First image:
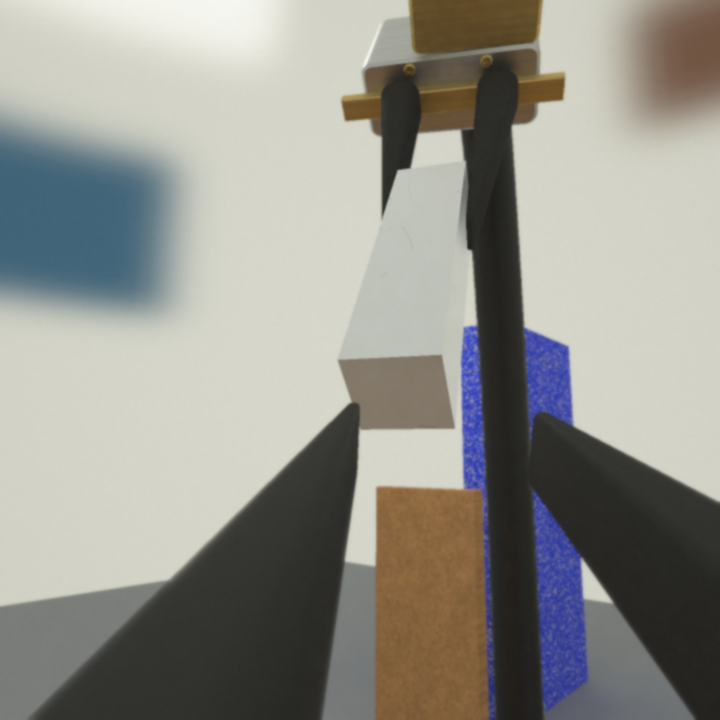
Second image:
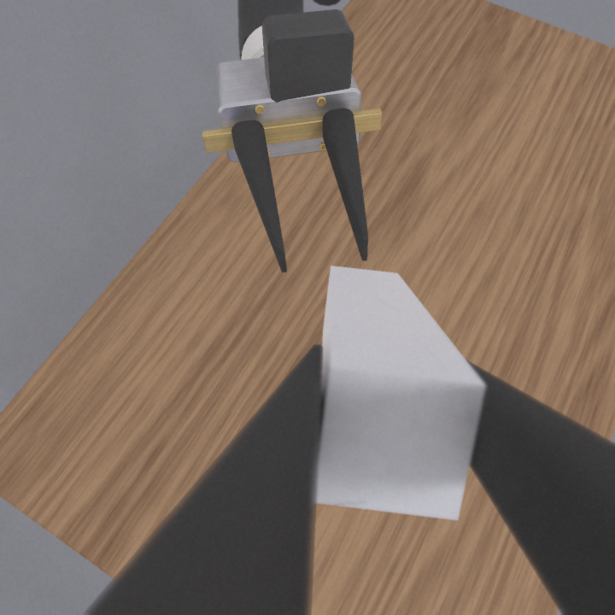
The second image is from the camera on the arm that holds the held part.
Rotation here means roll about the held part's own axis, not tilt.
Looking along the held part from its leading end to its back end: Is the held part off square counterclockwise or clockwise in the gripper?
Counterclockwise
